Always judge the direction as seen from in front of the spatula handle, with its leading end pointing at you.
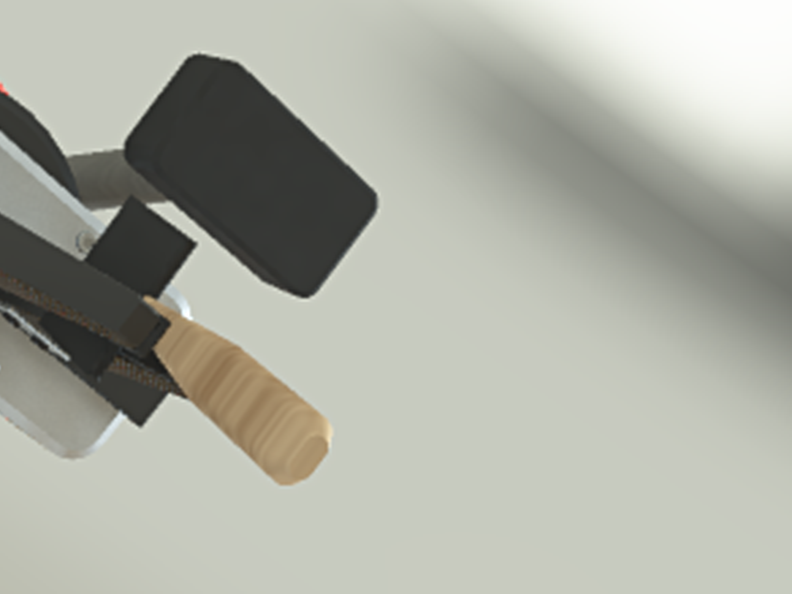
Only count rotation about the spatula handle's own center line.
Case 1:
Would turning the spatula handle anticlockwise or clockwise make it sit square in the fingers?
clockwise
